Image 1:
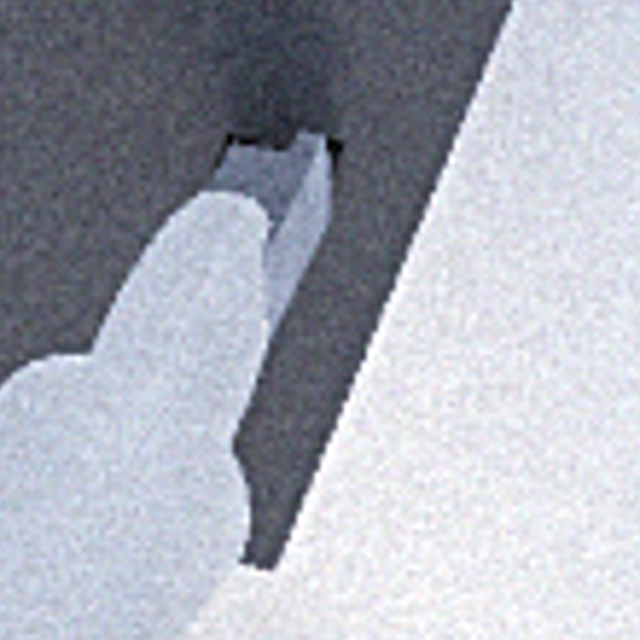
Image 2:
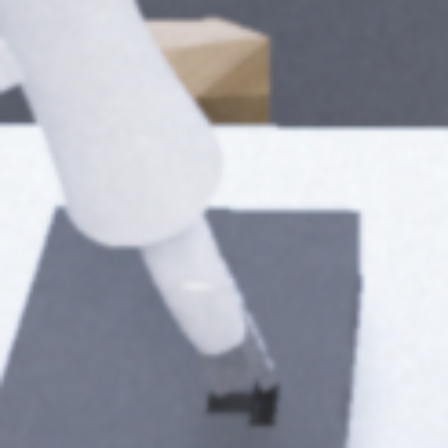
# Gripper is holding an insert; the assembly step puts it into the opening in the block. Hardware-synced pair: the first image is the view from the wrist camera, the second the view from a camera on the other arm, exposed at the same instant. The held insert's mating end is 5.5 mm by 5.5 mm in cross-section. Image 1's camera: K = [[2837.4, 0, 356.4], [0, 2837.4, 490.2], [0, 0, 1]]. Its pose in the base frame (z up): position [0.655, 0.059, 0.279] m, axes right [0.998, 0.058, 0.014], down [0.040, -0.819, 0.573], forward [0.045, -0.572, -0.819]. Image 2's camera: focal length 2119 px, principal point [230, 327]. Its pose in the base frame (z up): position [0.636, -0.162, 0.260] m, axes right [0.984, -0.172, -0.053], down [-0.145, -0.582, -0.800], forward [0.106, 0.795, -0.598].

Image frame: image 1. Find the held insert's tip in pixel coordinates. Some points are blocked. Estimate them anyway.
[281, 167]
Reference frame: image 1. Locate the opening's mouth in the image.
[273, 173]
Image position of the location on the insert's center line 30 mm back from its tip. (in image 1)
[88, 534]
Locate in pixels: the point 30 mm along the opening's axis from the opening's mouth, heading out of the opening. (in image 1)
[266, 486]
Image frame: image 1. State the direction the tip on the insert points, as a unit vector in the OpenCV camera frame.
[0.28, -0.65, 0.71]
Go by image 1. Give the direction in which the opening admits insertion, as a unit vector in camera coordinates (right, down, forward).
[-0.01, -0.57, 0.82]
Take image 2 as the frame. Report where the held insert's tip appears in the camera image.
[243, 376]
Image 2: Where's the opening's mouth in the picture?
[242, 403]
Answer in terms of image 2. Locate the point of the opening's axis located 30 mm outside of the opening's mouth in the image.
[223, 116]
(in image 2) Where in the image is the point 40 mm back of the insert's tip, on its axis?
[83, 54]
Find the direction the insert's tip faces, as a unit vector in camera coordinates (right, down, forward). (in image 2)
[0.31, 0.63, 0.71]
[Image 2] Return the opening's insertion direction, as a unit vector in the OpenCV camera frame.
[0.05, 0.80, 0.60]
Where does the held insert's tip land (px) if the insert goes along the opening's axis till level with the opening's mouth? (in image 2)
[244, 392]
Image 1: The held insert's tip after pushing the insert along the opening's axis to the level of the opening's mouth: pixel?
[281, 151]
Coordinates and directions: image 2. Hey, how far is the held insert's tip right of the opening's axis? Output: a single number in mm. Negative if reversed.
0.2
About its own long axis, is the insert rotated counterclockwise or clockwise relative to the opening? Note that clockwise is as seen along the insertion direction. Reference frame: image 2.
counterclockwise
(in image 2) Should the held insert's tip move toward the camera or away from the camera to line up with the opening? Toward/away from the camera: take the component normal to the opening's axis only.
toward
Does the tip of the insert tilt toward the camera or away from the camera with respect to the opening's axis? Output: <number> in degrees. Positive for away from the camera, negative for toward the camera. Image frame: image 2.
11
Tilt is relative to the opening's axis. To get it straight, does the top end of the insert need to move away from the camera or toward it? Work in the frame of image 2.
Away
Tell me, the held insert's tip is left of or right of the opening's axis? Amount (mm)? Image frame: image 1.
right, 0.4 mm
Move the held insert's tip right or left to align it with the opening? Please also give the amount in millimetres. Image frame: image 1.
left, 0.4 mm
